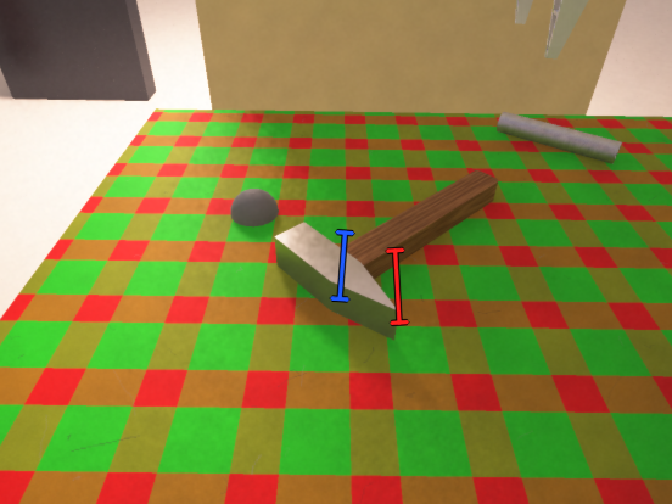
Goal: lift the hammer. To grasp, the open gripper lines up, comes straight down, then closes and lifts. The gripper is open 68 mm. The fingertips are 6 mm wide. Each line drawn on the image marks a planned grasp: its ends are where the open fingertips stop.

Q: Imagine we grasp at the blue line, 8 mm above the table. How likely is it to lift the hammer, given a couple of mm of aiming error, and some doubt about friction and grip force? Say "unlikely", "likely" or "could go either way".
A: unlikely
